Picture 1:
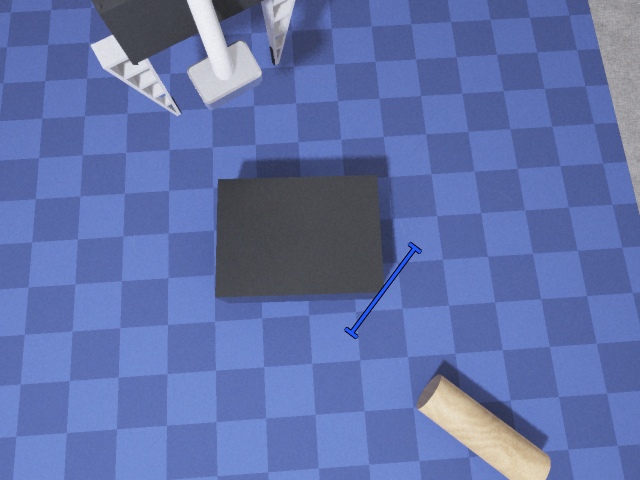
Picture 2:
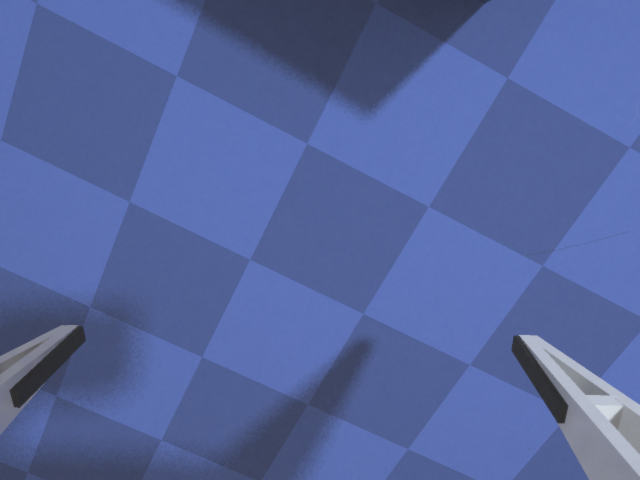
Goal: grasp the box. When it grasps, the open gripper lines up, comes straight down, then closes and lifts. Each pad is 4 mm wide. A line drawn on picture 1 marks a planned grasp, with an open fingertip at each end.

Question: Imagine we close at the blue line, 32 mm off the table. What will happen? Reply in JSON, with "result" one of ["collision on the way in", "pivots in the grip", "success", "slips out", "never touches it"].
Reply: {"result": "slips out"}
